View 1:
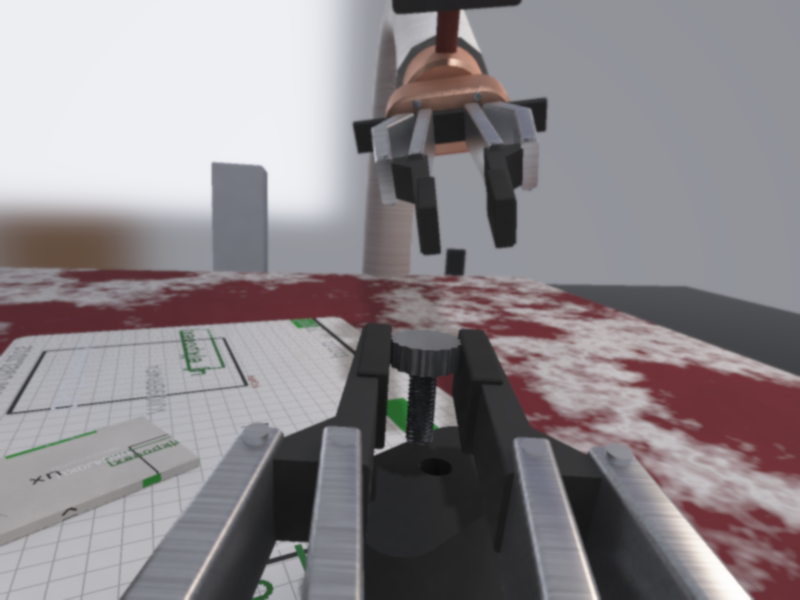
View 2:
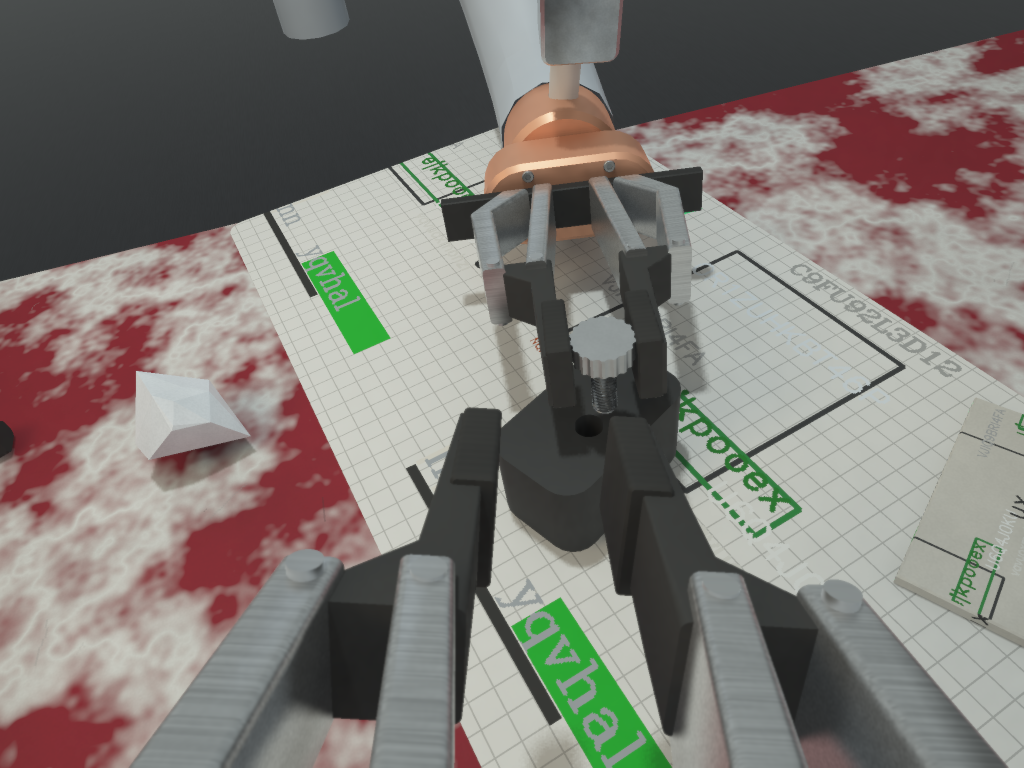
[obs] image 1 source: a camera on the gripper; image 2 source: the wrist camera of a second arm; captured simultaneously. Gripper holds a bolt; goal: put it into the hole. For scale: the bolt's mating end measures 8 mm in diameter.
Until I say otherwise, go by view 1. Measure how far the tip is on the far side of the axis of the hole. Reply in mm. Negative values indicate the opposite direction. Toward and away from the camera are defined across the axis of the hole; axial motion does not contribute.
-1.1
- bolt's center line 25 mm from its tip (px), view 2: x=602, y=348
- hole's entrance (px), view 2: x=588, y=425
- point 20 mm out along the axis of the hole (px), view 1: x=441, y=401
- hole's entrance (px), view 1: x=435, y=466
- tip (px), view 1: x=418, y=438

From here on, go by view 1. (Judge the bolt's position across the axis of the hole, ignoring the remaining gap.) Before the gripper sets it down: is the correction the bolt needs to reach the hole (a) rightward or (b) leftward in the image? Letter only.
a

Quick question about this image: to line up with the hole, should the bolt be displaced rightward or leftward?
It should be displaced rightward.
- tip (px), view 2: x=604, y=405
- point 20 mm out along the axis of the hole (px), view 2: x=586, y=383
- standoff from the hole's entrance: 8.7 mm
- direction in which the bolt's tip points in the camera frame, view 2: [0.11, 0.69, 0.71]
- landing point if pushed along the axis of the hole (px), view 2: x=605, y=422

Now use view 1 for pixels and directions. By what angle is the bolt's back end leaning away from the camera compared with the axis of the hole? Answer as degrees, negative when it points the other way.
0
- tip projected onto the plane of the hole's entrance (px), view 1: x=416, y=466

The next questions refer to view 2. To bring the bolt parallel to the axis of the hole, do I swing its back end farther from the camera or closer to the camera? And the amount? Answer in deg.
0°
